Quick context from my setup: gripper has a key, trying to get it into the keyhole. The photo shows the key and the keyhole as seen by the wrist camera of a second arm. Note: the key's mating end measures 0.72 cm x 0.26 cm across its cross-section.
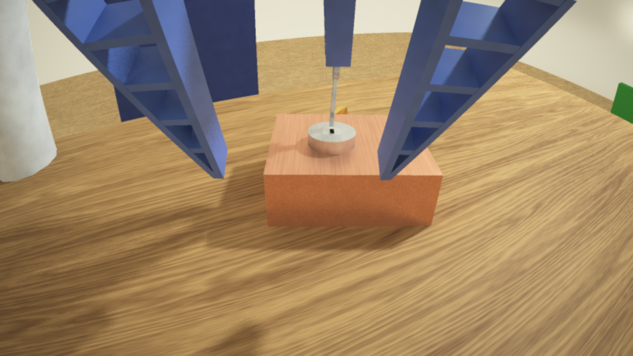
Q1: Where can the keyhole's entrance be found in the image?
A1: (331, 131)
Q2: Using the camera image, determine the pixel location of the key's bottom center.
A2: (331, 126)
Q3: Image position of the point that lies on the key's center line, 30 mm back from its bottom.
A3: (335, 81)
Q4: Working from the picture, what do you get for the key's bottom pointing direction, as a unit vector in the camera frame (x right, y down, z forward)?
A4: [-0.08, 0.95, 0.29]
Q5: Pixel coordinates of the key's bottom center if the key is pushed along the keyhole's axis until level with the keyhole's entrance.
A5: (331, 129)
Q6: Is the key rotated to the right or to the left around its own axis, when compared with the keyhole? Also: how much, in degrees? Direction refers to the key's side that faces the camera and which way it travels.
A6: Unclear from this view: probably between 17 degrees left and 25 degrees right. I'd look again from closer, or from another side.
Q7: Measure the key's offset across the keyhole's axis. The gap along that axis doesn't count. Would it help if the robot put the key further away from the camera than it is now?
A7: No
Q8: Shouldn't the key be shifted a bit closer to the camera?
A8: Yes
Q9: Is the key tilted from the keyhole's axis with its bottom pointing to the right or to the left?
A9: Left
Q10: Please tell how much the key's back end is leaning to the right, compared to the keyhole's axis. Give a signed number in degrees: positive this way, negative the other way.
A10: +3
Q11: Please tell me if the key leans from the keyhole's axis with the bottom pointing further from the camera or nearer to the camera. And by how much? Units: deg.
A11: Nearer, 15 degrees
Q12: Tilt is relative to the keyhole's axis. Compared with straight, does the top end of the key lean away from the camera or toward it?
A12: away
